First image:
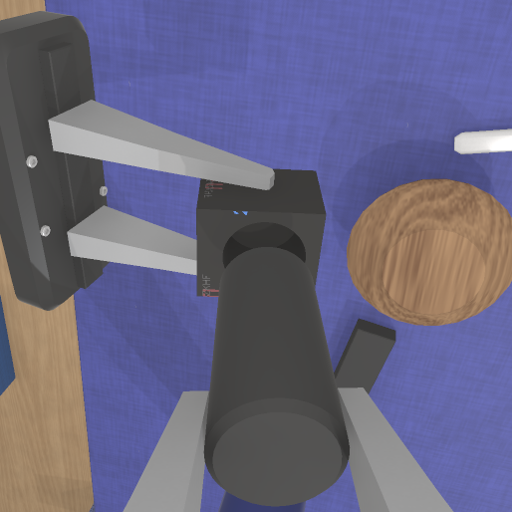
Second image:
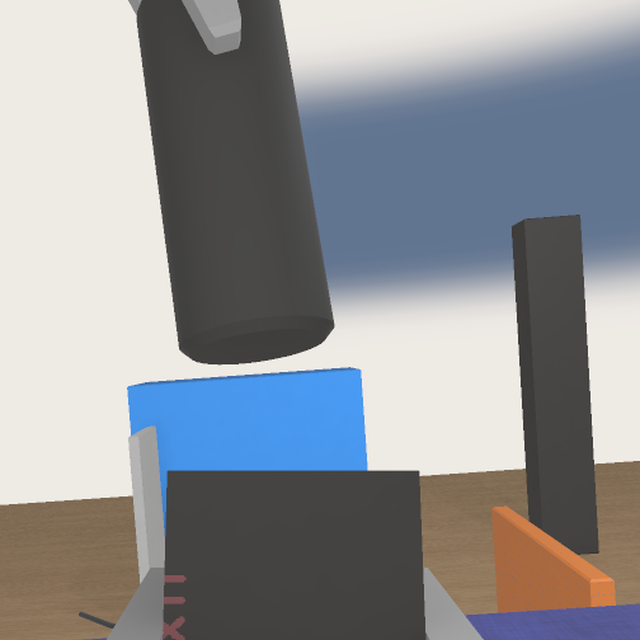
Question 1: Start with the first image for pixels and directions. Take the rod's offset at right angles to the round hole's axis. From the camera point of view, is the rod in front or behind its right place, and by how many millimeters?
In front, 6.1 mm
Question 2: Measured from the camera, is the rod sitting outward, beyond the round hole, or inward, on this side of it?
Inward
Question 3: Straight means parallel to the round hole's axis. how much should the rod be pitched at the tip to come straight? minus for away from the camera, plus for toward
+8°
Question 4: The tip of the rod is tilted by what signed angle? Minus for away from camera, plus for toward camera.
-8°
